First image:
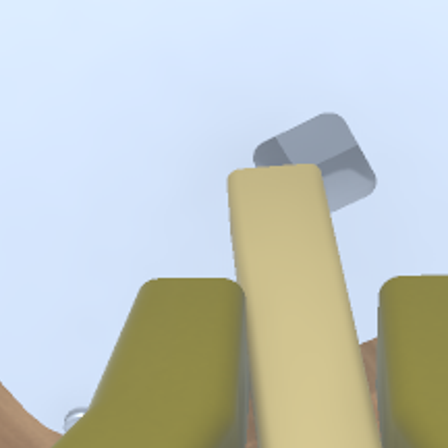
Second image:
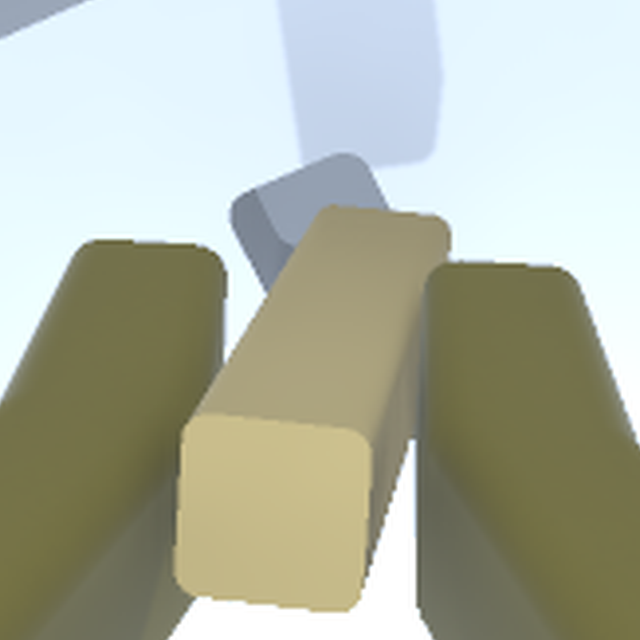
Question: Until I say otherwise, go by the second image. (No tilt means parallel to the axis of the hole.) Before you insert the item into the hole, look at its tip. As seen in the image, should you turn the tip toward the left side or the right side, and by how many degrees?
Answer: The left side, 7 degrees

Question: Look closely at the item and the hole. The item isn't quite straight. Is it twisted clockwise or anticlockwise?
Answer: clockwise

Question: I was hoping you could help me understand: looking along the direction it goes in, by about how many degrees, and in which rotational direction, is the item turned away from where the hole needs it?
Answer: 28° clockwise

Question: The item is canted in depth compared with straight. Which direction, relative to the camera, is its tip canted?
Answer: Away from the camera

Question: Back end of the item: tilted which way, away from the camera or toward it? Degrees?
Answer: Toward the camera, 10°

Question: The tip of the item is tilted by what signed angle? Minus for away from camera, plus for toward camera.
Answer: -10°

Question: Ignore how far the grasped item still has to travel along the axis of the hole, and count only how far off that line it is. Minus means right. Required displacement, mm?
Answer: 4.2 mm

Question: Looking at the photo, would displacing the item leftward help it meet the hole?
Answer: Yes

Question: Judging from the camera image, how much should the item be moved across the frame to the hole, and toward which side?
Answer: 4.2 mm toward the left
